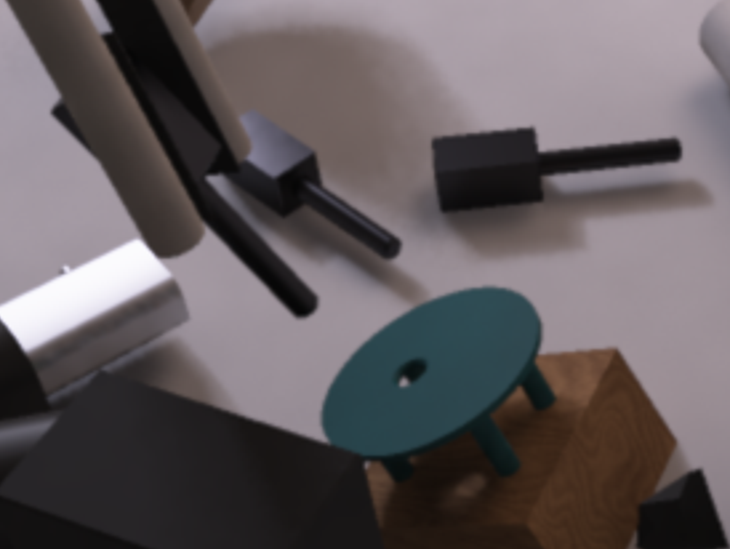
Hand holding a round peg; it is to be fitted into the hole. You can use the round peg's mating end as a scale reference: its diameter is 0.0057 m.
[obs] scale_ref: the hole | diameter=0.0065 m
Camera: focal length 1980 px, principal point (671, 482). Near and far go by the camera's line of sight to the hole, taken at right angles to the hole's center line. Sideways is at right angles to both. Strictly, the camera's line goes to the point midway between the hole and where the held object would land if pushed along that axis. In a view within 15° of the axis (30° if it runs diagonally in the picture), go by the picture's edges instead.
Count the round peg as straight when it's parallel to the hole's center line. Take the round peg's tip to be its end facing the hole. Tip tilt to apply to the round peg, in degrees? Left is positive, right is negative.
+9°
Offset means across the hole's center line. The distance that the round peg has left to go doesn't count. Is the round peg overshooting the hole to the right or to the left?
left
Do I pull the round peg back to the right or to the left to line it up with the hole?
right
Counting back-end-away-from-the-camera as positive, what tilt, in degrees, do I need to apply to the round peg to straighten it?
-7 degrees
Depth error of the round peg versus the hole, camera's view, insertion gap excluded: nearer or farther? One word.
nearer
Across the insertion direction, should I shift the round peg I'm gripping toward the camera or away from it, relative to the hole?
I should shift it away from the camera.
